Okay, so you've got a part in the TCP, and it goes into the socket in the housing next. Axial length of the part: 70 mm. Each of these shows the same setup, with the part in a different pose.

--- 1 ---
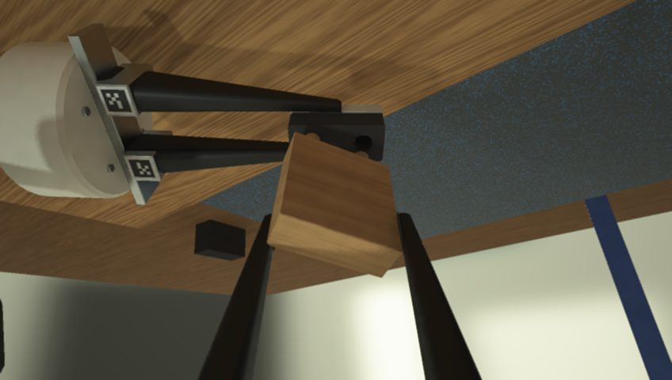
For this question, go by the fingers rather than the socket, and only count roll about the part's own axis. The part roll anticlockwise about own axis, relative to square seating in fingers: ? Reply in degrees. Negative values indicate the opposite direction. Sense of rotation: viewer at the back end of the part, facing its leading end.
-23
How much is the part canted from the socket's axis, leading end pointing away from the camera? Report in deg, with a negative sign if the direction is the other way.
0
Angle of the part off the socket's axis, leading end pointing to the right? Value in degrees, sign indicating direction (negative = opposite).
+1
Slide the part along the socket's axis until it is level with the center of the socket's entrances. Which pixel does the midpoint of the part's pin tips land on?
(336, 148)

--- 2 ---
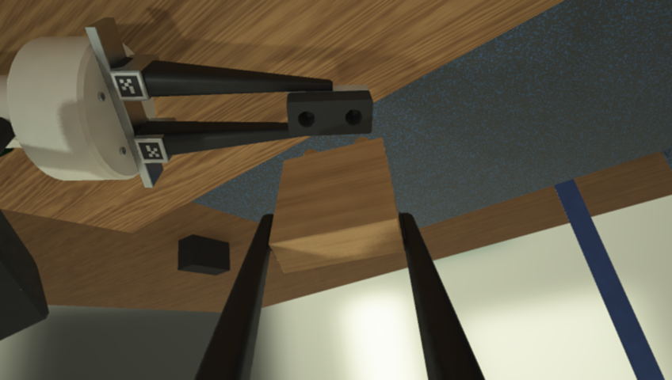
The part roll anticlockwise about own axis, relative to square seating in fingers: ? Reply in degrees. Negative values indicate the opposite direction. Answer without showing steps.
+15
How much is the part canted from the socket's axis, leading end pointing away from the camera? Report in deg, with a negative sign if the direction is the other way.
-1
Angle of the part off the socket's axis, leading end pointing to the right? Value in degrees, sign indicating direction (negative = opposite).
+4
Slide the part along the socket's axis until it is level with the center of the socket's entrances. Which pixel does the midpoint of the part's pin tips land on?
(333, 123)
